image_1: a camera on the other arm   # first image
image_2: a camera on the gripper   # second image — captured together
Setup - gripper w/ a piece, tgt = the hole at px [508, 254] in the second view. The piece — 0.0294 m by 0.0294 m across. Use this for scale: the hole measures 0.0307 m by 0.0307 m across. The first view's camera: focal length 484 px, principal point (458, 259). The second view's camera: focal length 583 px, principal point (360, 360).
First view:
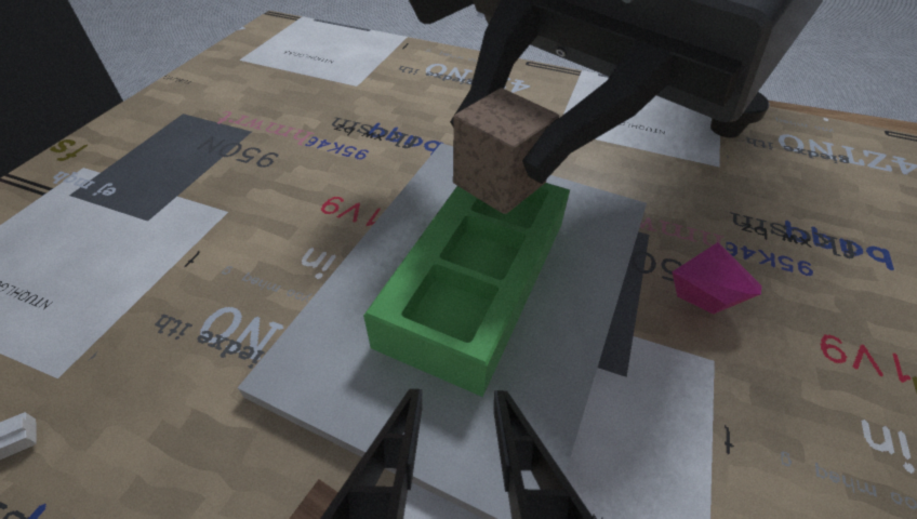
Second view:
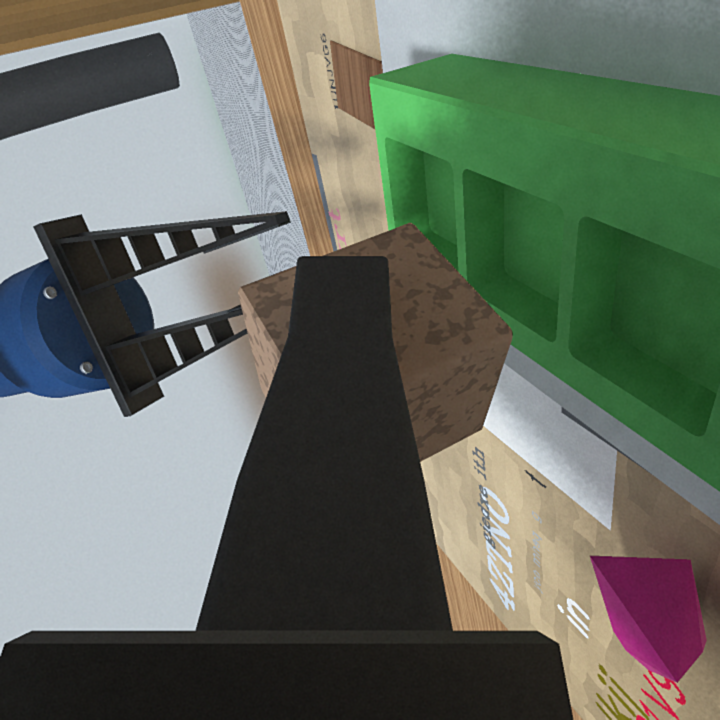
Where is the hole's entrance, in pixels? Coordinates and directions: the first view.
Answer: (483, 245)
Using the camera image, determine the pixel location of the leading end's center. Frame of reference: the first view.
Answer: (499, 182)
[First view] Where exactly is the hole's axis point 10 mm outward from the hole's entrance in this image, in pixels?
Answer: (484, 230)
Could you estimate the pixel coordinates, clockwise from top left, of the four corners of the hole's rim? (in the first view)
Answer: (466, 214), (527, 234), (503, 281), (437, 257)
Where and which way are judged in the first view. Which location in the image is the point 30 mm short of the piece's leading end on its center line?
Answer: (506, 121)
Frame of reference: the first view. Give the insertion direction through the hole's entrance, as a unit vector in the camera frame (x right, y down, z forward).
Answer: [-0.02, 0.66, 0.75]
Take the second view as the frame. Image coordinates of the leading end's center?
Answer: (448, 329)
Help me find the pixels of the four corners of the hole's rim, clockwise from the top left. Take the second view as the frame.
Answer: (461, 166), (564, 207), (555, 345), (467, 288)
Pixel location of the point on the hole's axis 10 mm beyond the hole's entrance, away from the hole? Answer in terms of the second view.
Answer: (469, 270)
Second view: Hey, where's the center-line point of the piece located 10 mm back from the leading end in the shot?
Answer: (401, 350)
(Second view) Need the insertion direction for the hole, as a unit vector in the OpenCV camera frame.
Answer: [0.87, -0.39, 0.29]
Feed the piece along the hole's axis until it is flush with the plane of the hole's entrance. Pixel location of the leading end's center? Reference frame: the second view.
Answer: (557, 279)
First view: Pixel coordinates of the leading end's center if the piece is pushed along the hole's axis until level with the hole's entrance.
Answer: (495, 225)
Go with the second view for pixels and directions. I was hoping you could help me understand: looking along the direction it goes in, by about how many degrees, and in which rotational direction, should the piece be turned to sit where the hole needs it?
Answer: 18° counterclockwise
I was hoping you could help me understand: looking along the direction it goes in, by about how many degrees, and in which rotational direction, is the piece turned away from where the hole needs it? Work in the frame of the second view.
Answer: 18° clockwise
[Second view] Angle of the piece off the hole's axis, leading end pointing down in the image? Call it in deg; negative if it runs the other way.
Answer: 0
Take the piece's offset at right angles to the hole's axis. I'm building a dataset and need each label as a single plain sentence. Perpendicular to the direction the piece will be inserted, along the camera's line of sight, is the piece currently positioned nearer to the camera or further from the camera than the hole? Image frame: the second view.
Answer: It is positioned nearer to the camera.
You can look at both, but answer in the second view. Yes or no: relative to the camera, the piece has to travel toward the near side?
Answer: No
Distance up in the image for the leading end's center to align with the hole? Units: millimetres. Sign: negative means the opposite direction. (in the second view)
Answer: 9
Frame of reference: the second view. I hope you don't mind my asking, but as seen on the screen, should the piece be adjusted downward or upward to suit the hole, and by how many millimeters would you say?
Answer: Upward, 9 mm
